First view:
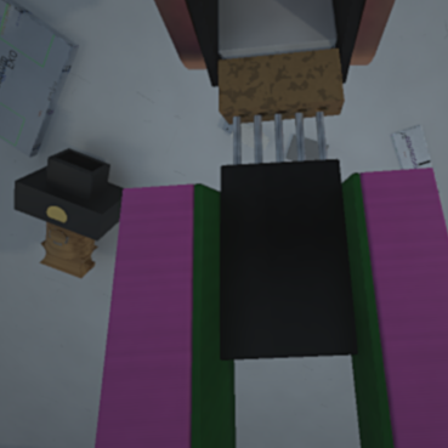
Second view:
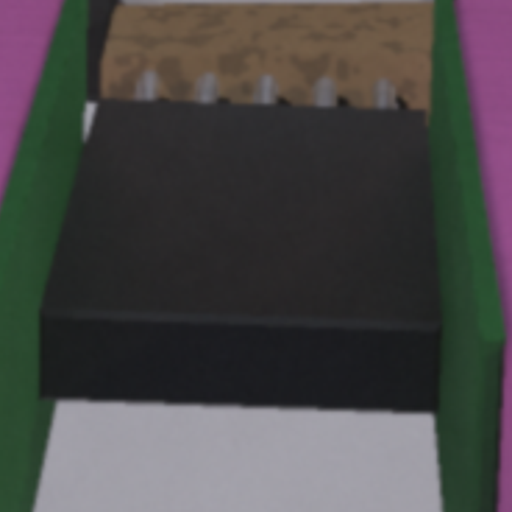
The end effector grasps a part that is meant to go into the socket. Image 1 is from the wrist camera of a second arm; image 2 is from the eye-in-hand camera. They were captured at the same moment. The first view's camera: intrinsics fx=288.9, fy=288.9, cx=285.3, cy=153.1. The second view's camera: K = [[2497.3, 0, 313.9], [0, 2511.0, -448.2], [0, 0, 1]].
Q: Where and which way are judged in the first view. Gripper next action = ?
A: Twist the part 2° counterclockwise, as seen from its tail end. Shift the part 0.8 mm right and 2.1 mm farther from the camera. Then slide it straight in.
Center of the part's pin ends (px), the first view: (278, 115)
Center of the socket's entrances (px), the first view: (282, 112)
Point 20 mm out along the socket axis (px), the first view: (289, 229)
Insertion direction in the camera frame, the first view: [-0.06, -0.97, 0.24]
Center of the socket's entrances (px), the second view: (277, 111)
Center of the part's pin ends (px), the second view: (266, 85)
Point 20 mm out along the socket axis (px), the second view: (271, 254)
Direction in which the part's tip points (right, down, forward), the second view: [0.02, -0.15, 0.99]
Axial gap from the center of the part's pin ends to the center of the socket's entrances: 1.3 mm
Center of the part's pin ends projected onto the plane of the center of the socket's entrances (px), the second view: (267, 78)
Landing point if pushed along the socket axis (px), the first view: (277, 108)
